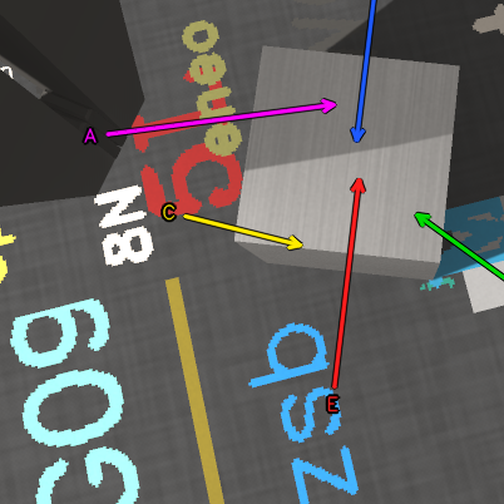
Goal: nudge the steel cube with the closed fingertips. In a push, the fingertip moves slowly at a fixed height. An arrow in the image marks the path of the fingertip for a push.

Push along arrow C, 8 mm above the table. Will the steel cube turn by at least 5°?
Yes
